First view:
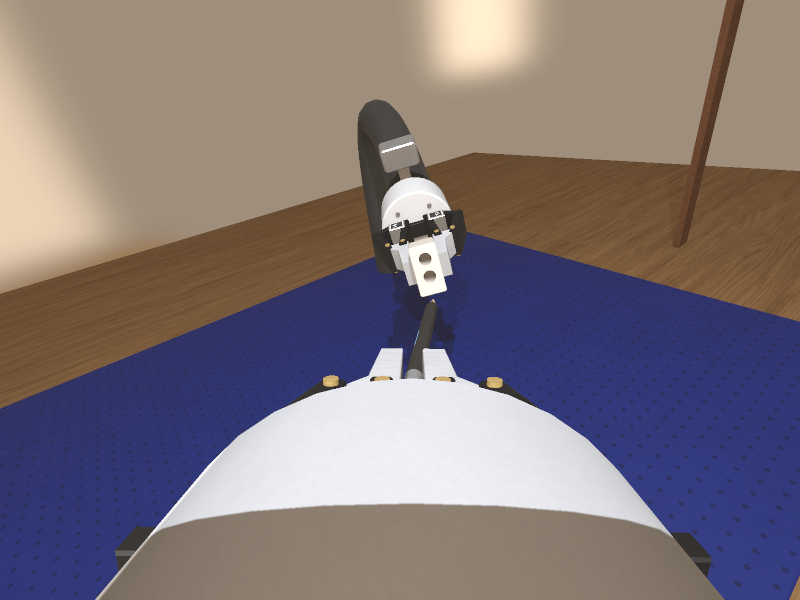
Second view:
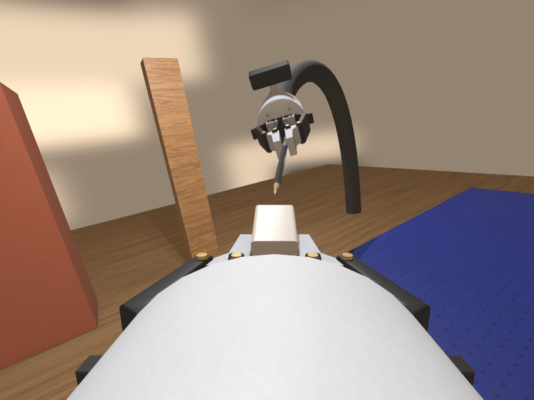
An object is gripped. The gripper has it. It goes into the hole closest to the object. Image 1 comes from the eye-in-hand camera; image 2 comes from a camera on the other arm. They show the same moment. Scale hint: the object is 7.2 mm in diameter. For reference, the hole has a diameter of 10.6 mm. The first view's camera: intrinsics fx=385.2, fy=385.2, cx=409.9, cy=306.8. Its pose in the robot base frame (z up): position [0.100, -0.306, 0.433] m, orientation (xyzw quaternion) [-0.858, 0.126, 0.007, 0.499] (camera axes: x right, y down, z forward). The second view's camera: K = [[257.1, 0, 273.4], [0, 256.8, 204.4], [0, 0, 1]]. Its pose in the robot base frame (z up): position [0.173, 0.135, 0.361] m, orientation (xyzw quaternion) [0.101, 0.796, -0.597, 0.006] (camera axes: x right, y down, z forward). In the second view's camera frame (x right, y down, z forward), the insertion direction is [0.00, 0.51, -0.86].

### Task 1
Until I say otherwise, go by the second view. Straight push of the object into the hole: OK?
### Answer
No. Swing the object's back end 6.2 degrees left and 2.2 degrees to the far side, pivoting on its leading end. Shift the object 1.4 mm to the near side. Then slide it straight in.
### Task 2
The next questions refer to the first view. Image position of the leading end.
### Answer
(433, 299)
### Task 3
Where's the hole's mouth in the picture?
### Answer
(429, 276)
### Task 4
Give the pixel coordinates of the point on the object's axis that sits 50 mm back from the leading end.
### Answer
(427, 323)
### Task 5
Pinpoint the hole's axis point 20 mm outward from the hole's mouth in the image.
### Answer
(430, 281)
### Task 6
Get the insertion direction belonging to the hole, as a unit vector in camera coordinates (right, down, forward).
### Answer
[0.01, -0.29, 0.96]
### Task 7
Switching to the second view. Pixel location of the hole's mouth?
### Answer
(274, 240)
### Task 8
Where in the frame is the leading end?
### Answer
(274, 194)
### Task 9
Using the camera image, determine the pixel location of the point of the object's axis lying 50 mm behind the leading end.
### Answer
(279, 170)
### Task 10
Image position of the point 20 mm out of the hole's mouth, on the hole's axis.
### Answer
(274, 222)
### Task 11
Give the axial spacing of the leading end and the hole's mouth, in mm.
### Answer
66.5 mm
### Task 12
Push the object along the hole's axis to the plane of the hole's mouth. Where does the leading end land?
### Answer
(274, 241)
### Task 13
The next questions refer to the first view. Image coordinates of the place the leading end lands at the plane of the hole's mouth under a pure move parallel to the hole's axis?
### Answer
(429, 278)
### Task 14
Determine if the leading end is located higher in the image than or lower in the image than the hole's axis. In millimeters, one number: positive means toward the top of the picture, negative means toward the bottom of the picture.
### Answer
-1.4
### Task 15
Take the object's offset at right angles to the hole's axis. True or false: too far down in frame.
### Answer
True
